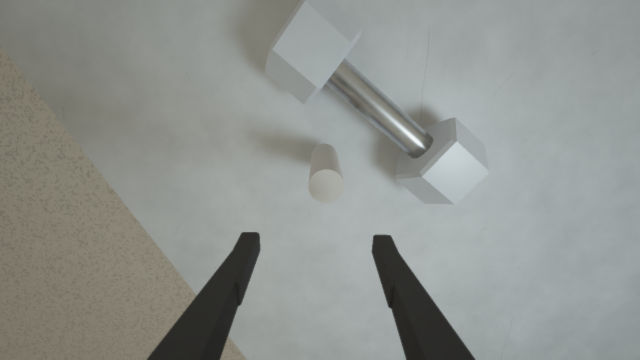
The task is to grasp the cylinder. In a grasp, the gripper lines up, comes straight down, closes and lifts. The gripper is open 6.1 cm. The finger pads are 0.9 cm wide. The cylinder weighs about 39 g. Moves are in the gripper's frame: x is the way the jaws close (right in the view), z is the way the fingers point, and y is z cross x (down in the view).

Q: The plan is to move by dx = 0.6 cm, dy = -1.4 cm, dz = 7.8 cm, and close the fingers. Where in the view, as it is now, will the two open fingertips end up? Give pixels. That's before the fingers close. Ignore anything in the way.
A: (287, 172) and (363, 174)

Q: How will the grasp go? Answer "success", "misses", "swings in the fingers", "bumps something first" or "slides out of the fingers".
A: success

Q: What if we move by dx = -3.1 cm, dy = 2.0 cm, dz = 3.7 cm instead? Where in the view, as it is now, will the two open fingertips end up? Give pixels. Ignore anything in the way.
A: (228, 235) and (316, 237)

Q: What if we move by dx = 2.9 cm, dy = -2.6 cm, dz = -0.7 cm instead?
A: (313, 206) and (438, 208)

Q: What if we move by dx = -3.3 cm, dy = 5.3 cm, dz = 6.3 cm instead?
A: (239, 254) and (312, 255)
